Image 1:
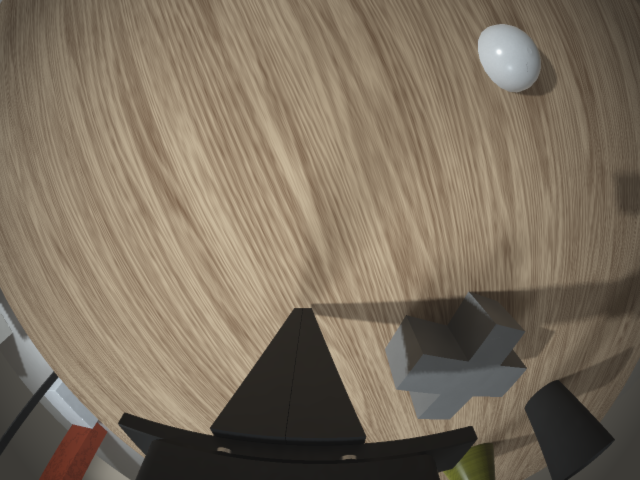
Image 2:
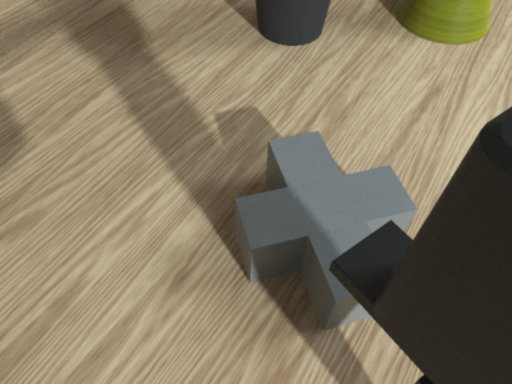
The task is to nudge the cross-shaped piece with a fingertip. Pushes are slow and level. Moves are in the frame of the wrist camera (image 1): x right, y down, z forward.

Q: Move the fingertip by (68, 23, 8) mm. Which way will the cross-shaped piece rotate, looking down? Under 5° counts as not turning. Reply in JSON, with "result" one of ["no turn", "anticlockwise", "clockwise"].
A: {"result": "no turn"}

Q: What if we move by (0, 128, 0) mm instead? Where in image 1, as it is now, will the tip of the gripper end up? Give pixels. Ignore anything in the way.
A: (307, 474)
